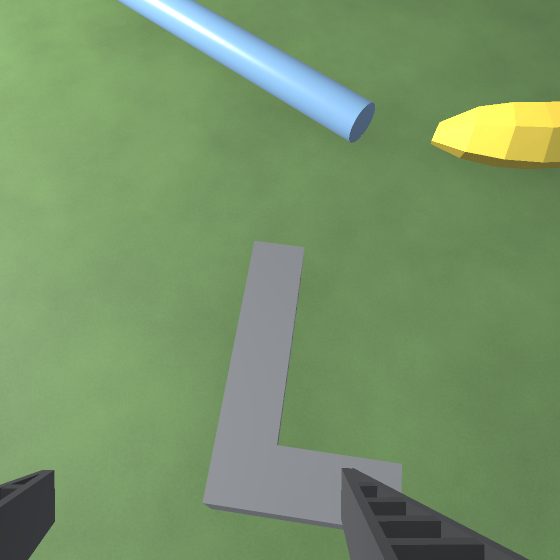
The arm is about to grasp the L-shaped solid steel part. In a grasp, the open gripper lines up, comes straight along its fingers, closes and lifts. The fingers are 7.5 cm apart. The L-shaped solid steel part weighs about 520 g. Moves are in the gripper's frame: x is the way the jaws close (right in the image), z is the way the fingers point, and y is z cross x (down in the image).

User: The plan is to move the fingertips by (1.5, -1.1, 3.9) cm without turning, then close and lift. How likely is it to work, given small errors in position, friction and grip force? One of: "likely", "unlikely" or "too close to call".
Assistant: likely
